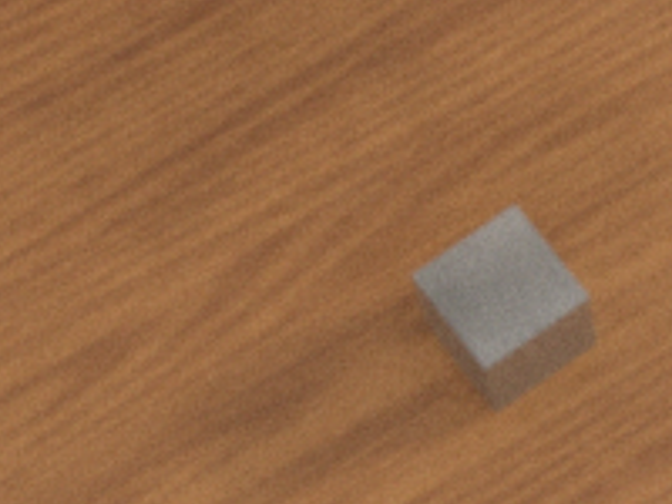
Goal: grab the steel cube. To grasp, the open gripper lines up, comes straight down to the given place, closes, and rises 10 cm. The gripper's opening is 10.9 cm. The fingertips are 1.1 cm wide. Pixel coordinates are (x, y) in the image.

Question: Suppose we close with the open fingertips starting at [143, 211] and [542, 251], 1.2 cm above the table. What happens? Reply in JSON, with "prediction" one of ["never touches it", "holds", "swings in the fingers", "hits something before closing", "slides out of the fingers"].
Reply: {"prediction": "hits something before closing"}
